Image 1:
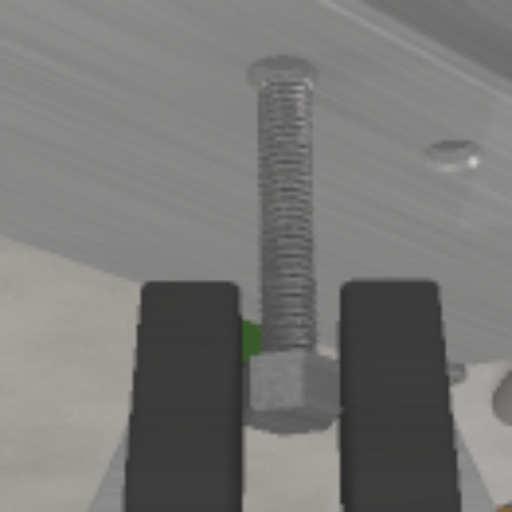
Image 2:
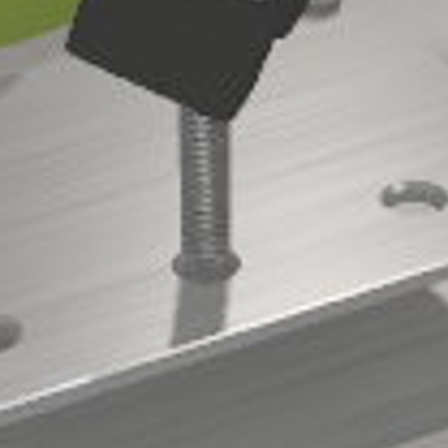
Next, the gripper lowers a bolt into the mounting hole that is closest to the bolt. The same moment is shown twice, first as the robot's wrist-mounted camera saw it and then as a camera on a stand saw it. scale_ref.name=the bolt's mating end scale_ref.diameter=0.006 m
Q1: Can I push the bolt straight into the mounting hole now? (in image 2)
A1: Yes. It's lined up and straight, so guide it straight in.
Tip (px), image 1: (283, 89)
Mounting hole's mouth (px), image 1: (282, 75)
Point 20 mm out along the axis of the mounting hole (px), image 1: (285, 235)
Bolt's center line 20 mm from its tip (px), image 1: (287, 251)
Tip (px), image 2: (206, 251)
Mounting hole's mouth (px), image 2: (205, 264)
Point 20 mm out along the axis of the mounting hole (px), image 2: (205, 119)
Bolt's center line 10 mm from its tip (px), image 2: (205, 180)
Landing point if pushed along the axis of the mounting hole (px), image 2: (206, 265)
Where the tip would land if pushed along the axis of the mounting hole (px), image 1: (283, 74)
